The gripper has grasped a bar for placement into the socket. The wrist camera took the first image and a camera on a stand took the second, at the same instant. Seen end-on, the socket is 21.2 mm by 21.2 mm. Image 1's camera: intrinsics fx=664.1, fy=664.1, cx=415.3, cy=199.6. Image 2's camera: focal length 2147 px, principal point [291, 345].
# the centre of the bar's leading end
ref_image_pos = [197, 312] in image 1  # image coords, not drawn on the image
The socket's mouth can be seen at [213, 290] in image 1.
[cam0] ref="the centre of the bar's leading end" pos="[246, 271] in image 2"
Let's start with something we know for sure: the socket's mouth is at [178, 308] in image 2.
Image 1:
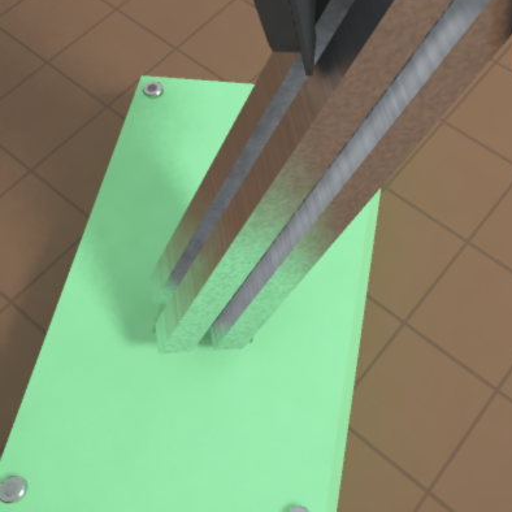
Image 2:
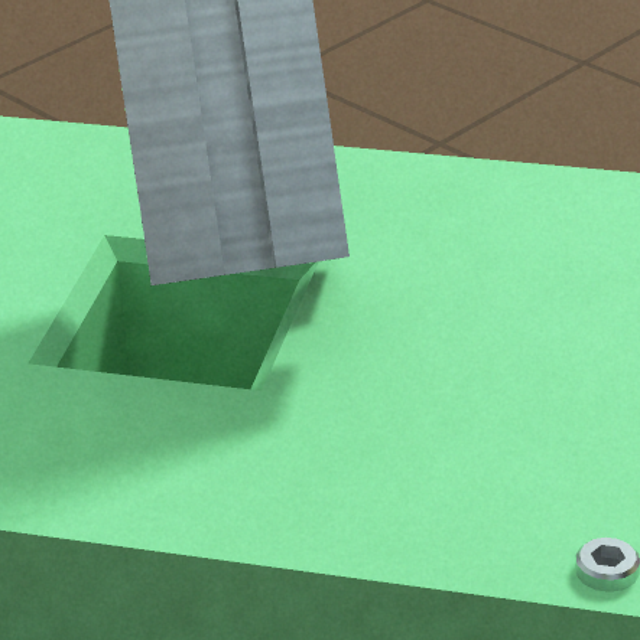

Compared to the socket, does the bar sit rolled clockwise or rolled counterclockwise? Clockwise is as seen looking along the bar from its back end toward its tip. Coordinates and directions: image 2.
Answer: Counterclockwise

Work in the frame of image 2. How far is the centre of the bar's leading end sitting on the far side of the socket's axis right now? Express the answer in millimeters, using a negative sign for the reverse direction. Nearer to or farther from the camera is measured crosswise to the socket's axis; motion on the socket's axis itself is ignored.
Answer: -3.1

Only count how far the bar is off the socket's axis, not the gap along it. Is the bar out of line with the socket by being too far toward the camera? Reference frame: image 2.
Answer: Yes

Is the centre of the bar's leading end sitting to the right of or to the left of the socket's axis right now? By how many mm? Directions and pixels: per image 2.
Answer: Right, 7.4 mm

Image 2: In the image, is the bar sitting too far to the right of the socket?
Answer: Yes

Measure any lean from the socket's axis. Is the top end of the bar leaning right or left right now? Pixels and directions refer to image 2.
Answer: Left

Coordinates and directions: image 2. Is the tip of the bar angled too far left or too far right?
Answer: Too far right

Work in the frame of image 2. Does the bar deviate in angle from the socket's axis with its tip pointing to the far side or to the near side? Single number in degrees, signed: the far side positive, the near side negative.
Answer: -34

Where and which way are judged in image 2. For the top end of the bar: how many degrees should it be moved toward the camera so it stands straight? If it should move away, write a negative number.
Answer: +34°

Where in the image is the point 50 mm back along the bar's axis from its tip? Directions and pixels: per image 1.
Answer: [277, 195]

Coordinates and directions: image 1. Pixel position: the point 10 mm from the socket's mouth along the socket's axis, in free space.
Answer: [202, 275]

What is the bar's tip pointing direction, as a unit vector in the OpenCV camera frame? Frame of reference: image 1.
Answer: [-0.52, 0.56, 0.64]

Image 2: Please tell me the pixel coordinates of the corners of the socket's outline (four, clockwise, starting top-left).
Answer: [115, 246], [298, 264], [247, 377], [52, 354]

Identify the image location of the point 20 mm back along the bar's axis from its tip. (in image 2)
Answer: [218, 81]

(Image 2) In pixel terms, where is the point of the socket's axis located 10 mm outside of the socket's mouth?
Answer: [171, 230]

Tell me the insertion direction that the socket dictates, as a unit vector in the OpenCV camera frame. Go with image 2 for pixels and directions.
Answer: [0.05, 0.81, 0.58]

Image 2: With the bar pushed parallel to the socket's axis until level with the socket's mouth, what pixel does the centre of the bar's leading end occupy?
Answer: [249, 319]

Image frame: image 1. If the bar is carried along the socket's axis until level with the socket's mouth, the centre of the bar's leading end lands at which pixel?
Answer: [204, 320]

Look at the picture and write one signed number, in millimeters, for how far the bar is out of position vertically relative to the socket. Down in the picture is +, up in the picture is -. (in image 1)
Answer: +7.9 mm

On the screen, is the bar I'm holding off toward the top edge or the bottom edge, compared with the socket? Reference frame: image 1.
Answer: bottom
